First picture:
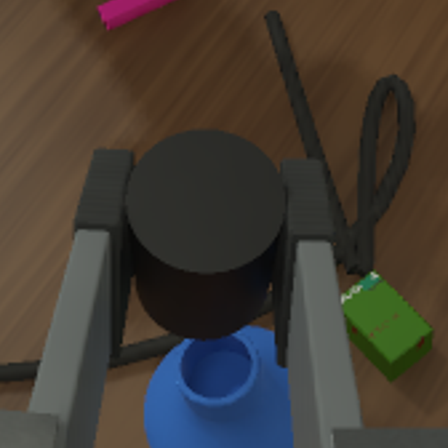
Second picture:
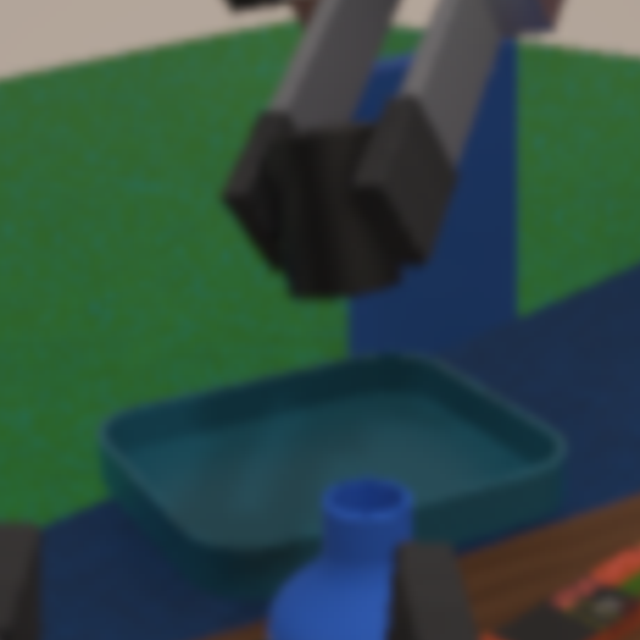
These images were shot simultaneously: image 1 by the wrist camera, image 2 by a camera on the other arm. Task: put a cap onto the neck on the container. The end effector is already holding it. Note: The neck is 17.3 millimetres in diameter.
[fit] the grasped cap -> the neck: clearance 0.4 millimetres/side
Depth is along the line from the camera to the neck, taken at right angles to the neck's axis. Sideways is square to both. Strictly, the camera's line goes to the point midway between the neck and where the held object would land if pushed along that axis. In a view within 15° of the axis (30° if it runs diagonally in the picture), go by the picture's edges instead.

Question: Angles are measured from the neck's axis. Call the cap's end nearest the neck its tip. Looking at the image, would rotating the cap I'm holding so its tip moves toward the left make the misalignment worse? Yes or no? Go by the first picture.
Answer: Yes
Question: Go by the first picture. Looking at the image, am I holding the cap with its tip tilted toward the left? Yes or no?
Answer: Yes
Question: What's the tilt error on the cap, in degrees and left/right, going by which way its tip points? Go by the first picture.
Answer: 8° left
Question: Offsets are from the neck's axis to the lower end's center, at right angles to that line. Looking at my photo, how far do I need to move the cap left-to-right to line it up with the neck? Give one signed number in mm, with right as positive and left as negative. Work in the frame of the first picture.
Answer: -3.3 mm
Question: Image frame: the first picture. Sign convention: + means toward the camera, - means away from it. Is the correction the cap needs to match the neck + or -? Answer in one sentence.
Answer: The correction is -.
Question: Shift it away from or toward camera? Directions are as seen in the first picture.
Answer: Away
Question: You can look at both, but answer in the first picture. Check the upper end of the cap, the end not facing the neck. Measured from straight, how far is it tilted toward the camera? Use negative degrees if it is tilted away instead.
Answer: 8°
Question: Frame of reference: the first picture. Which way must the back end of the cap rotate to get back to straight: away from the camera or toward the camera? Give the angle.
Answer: Away from the camera, 8°
